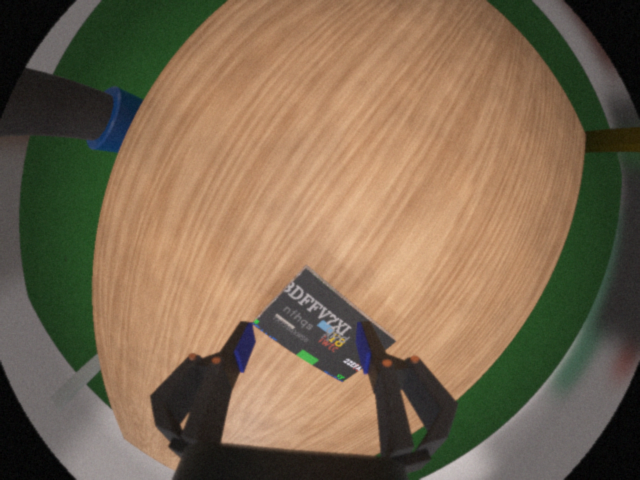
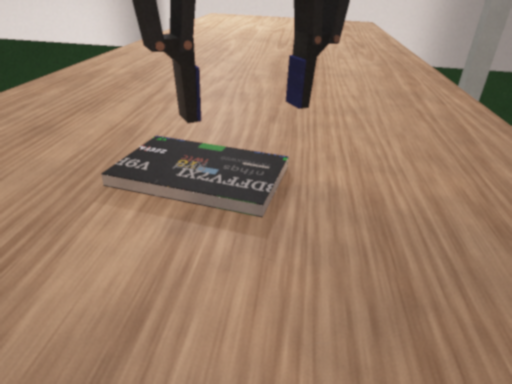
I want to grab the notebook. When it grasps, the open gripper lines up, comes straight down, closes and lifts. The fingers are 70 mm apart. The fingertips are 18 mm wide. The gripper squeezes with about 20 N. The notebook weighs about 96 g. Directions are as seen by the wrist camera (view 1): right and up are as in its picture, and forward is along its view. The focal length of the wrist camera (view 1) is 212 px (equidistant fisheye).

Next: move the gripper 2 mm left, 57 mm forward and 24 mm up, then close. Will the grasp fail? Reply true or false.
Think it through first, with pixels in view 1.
Open fingertips: (268, 282) and (344, 282)
Their height above the table: 9 mm
Way in: clear.
The fingers overlap it by 2 mm from their tips.
They meet a corner or a slope.
That's too steep for friction to hold.
Answer: true
